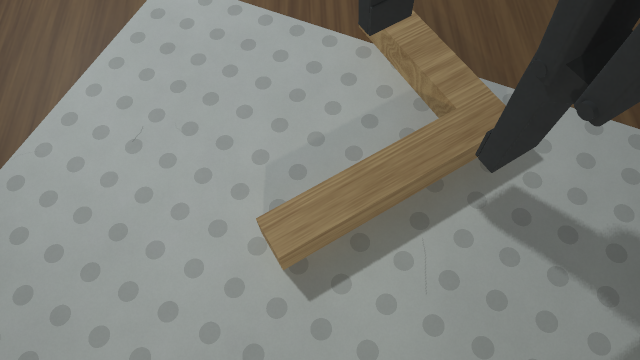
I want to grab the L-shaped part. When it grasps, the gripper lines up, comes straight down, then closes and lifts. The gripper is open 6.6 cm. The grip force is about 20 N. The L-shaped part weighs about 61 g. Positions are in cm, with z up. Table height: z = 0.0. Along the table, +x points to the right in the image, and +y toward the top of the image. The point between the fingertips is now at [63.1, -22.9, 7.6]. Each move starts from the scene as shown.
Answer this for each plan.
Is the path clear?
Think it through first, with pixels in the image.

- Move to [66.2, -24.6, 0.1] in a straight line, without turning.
Path of the gripper's tip: [440, 79] to [477, 198]
Height above the table: 7.6 cm to 0.1 cm
After 6.2 cm, a finger hits the L-shaped part at [410, 133].
Answer: No.

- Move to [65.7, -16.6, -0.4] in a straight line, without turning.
Path of the gripper's tip: [440, 79] to [445, 81]
Height above the table: 7.6 cm to -0.4 cm
After 7.4 cm, a finger hits the L-shaped part at [422, 34].
Answer: No.

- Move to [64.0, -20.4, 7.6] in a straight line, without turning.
Path of the gripper's tip: [440, 79] to [457, 30]
Height above the table: 7.6 cm to 7.6 cm
Nothing is in the way.
Answer: Yes.

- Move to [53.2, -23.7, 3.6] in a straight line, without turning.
Path of the gripper's tip: [440, 79] to [208, 152]
Height above the table: 7.6 cm to 3.6 cm
Nothing is in the way.
Answer: Yes.

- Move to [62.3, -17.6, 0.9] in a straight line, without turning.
Path of the gripper's tip: [440, 79] to [391, 81]
Height above the table: 7.6 cm to 0.9 cm
After 7.2 cm, a finger hits the L-shaped part at [451, 116].
Answer: No.
